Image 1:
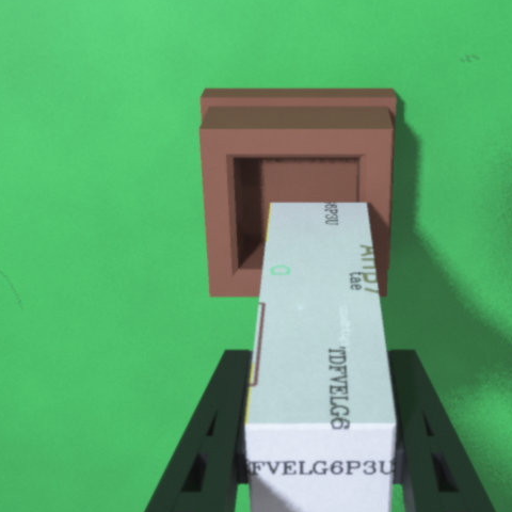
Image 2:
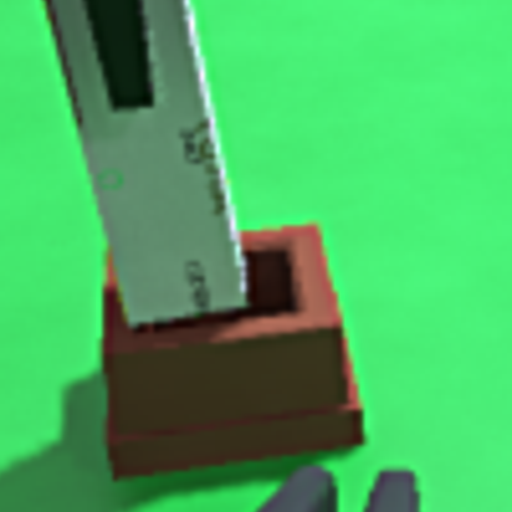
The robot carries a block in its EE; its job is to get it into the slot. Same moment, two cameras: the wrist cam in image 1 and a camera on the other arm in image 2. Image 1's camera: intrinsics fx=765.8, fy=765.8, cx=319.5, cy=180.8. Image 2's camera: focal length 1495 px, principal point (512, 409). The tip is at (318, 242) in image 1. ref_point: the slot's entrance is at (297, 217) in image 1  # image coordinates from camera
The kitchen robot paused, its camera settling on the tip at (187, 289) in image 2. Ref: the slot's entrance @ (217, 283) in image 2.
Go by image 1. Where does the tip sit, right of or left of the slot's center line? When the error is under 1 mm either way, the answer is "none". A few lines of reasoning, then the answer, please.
Tip at (318, 242), slot at (297, 217)
Gap along the axis ≈ 2.0 mm
Pushed straight in, it lands at (318, 238)
Its miss has a component of 22.0 px right
Scale that way ≈ 4.51 px/mm
Offset = 22.0 / 4.51 = 4.9 mm
Answer: Right
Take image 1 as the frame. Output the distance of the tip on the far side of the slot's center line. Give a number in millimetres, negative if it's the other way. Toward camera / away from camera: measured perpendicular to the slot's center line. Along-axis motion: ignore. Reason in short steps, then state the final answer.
Image 1: tip at (318, 242), slot at (297, 217)
Image 2: tip at (187, 289), slot at (217, 283)
Let g be the gap along the axis, d the offset away from image 1's camera, and s the offset to the right in image 1
s ≈ 4.9 mm
In image 1 it looks 5.3 mm out along the axis: 0.43 g + 0.9 d - 0.03 s = 5.3
In image 2 it looks -0.4 mm out along the axis: 0.88 g + 0.03 d - 0.46 s = -0.4
Solving: g = 1.9 mm, d = 5.1 mm
Answer: 5.1
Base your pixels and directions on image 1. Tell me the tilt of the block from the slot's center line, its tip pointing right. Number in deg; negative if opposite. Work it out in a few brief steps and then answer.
Tip at (318, 242)
50 mm back along its center line: (319, 398)
If it were straight, that would be at (317, 386)
The difference has a component of 2.6 px right
At about 6.2 px/mm, that's 2.6 / 6.2 = 0.4 mm
Its rear end leans asin(0.4 / 50) = 0° that way
Answer: 0
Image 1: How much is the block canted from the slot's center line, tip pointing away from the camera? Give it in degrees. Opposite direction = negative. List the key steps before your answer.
If it were straight, the block would be seen about 27° from end-on
It's seen about 30° from end-on
Its rear end leans 30 - 27 = 3° farther from the camera, so its tip points closer to the camera
Answer: -3
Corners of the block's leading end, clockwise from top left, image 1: (272, 203), (363, 203), (361, 280), (275, 280)
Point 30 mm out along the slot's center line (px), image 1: (292, 287)
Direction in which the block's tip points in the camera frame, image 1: [-0.01, -0.43, 0.90]
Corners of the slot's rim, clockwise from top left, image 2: (141, 258), (286, 240), (298, 310), (140, 329)
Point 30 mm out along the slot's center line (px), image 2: (192, 129)
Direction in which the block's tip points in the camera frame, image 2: [0.08, 0.82, 0.57]
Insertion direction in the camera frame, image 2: [0.03, 0.83, 0.55]
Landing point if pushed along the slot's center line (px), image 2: (188, 299)
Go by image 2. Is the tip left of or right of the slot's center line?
Left
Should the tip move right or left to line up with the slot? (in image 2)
Right
